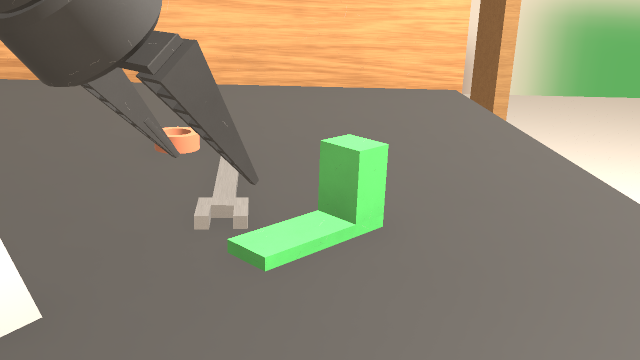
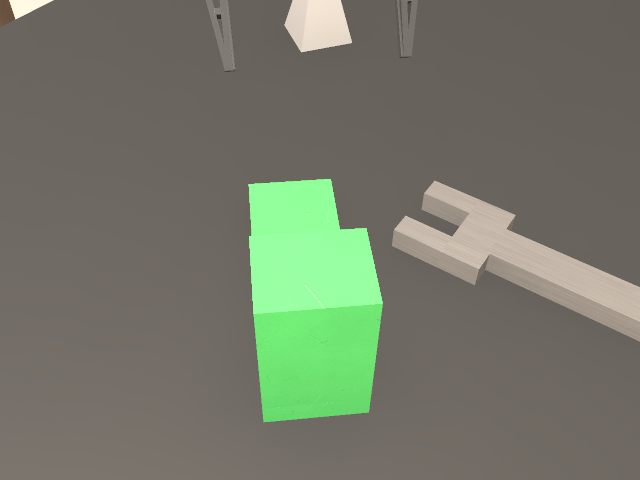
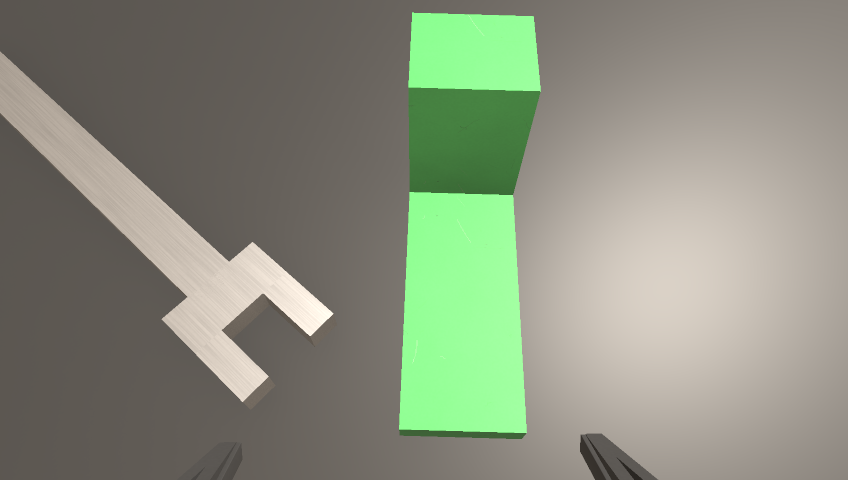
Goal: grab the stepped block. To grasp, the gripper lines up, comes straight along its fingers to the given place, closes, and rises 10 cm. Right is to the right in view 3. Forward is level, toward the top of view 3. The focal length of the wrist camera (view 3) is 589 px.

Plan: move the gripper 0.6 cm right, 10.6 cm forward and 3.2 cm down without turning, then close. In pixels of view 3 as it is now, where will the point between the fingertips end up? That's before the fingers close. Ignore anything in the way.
(432, 156)

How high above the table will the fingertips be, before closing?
3.5 cm

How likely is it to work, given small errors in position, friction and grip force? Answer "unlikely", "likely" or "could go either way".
could go either way

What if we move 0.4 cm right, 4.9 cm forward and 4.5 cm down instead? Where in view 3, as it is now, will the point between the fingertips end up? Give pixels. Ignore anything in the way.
(425, 316)
